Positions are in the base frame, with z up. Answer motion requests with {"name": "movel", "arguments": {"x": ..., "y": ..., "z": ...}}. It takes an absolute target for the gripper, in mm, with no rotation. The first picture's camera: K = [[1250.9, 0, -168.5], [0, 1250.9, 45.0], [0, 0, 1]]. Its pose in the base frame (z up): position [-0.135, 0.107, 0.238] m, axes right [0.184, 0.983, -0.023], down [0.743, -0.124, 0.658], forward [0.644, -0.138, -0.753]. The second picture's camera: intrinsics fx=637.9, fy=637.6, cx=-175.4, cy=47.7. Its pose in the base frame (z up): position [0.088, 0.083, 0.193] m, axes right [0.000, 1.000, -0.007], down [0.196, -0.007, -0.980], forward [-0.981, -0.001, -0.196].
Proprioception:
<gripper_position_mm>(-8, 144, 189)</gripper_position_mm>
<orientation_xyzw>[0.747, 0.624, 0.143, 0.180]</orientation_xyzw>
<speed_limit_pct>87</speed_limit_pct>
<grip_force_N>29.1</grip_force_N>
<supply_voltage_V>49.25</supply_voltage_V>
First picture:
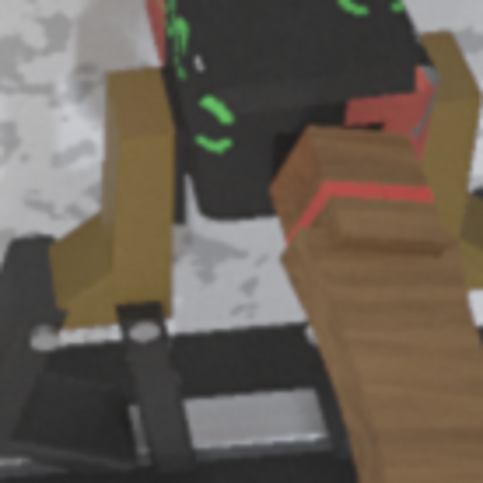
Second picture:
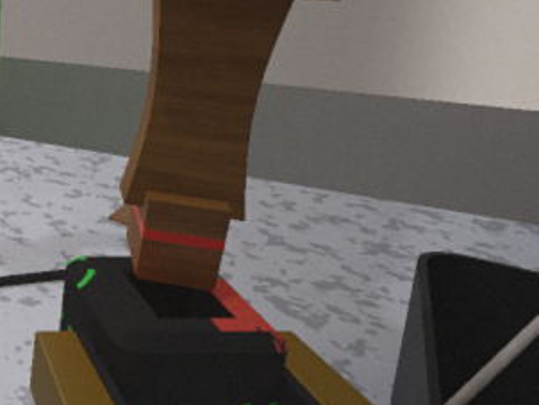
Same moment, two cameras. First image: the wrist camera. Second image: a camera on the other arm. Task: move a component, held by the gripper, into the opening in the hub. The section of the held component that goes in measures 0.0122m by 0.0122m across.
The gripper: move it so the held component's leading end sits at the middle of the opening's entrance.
{"name": "movel", "arguments": {"x": -4, "y": 144, "z": 186}}
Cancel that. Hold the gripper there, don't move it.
{"name": "movel", "arguments": {"x": -8, "y": 144, "z": 189}}
